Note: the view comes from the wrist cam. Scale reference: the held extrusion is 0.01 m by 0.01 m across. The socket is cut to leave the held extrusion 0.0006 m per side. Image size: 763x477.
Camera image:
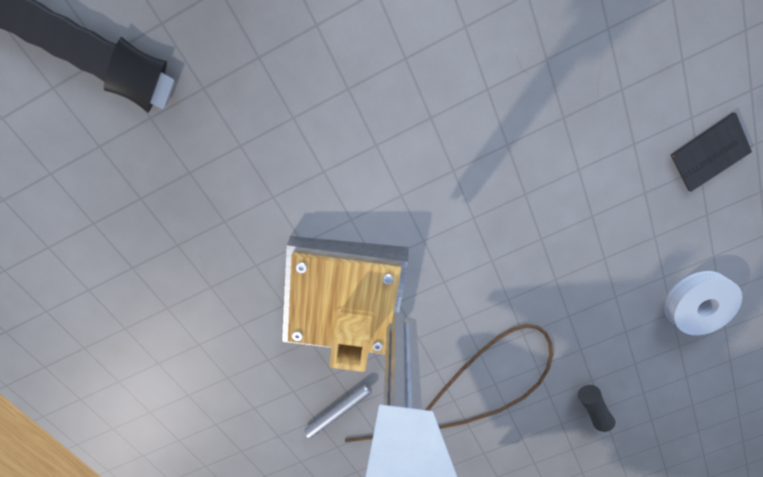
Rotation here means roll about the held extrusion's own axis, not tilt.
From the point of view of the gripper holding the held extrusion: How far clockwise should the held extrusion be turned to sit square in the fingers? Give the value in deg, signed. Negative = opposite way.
-16
